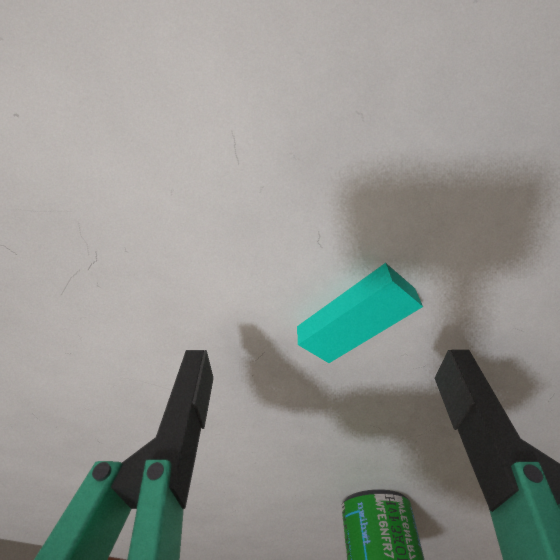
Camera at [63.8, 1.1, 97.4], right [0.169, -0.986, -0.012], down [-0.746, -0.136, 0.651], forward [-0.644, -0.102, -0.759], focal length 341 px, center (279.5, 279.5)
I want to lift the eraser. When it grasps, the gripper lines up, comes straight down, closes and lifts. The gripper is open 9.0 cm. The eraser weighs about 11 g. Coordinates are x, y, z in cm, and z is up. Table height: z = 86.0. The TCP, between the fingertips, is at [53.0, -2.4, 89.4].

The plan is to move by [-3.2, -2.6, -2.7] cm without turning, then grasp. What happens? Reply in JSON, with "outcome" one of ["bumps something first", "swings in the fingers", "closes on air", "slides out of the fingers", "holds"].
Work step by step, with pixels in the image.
Open fingertips: [267, 362] and [441, 362]
Their height above the table: 0.7 cm
Way in: clear.
The fingers overlap it by 0.4 cm from their tips.
They meet a corner or a slope.
That's too steep for friction to hold.
Answer: {"outcome": "slides out of the fingers"}
